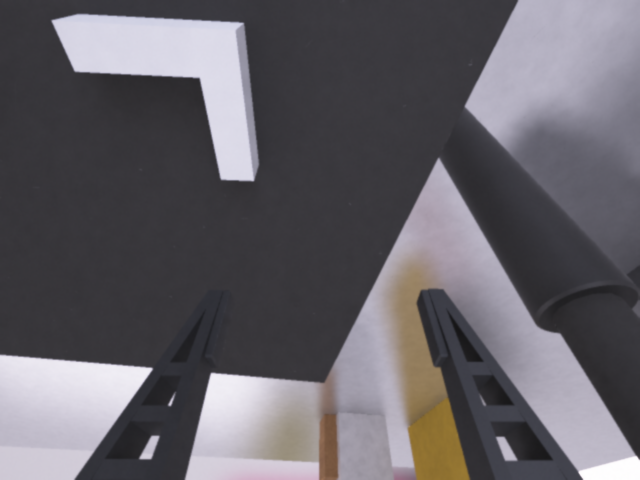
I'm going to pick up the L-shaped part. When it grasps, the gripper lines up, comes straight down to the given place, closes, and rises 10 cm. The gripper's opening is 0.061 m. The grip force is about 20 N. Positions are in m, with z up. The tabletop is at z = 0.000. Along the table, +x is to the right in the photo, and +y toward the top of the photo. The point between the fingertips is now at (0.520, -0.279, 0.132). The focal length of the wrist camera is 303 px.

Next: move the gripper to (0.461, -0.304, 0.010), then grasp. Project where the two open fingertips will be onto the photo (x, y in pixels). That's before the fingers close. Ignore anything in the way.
(193, 171) and (282, 170)

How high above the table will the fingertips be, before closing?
0.010 m

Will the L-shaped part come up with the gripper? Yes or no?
Yes

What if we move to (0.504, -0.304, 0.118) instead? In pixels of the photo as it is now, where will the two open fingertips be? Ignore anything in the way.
(215, 304) and (360, 303)

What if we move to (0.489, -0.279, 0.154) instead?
(105, 362) and (325, 362)

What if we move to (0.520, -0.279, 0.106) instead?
(247, 243) and (402, 242)

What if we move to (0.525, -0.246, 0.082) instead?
(258, 134) and (421, 132)

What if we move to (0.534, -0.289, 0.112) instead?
(283, 271) and (437, 270)

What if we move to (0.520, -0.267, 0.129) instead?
(226, 265) and (425, 263)

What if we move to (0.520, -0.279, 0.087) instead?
(255, 213) and (394, 211)

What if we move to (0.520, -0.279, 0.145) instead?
(223, 334) and (428, 334)
